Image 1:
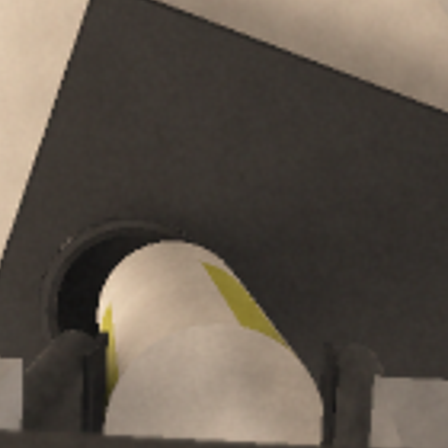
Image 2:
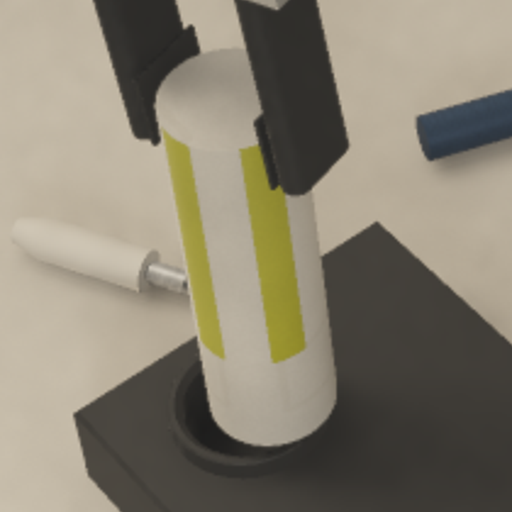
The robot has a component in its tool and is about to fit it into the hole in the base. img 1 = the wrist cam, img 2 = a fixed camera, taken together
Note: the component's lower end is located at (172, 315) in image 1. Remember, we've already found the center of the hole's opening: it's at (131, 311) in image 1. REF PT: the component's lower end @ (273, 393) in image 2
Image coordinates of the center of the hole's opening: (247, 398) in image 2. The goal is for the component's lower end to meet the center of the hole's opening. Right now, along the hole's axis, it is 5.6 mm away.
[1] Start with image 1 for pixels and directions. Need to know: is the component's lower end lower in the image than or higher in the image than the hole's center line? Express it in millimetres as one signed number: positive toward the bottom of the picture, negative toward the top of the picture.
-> -0.1

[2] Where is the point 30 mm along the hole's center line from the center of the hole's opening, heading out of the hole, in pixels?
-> (137, 340)

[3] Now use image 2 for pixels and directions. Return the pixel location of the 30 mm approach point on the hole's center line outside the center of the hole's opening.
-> (232, 306)

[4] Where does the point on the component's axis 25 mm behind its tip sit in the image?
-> (261, 317)

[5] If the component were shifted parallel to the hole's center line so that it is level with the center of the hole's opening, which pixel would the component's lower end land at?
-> (275, 410)

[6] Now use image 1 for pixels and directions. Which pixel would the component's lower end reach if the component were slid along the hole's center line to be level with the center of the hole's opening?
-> (170, 310)

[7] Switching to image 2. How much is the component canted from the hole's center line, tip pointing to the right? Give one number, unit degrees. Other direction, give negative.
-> 0
